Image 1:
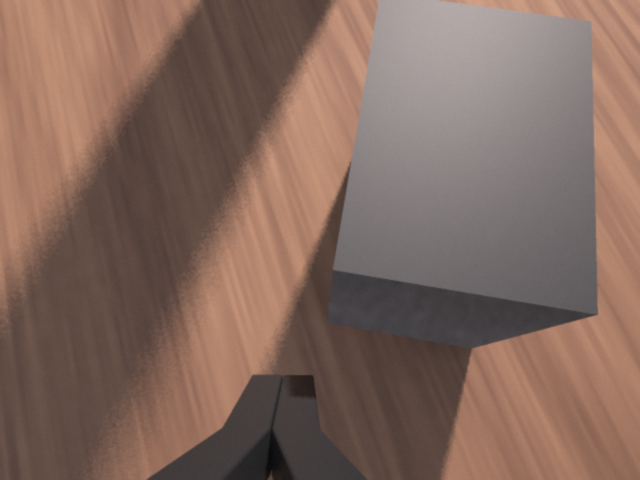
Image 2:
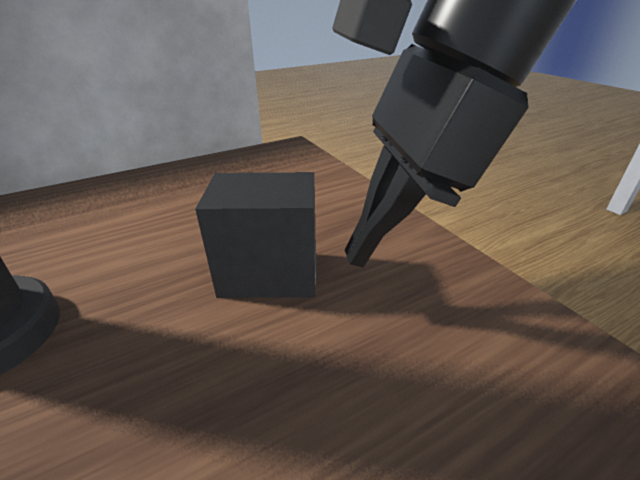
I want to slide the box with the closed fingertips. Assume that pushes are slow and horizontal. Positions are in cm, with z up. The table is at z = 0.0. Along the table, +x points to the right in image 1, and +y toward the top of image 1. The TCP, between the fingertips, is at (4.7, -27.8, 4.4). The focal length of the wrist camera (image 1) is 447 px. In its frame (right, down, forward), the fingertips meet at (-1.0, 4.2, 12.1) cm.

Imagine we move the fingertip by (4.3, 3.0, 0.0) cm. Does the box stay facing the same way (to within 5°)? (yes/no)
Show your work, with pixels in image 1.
The push goes from (282, 394) to (433, 284).
In image 1, it goes mostly right.
The center of mass is at (434, 200). Projected to the push's height, it's at (437, 195).
The push's line passes below the center of mass.
Pushing right, below the center of mass, turns it counterclockwise.
Answer: no

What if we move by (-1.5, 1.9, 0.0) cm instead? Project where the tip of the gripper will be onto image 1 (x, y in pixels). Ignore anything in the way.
(232, 325)

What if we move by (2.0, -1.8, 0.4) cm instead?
(360, 468)

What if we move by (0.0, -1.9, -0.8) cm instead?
(283, 465)

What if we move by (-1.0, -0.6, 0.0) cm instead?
(245, 418)

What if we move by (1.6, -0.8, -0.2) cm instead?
(339, 427)

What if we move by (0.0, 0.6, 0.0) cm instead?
(283, 370)
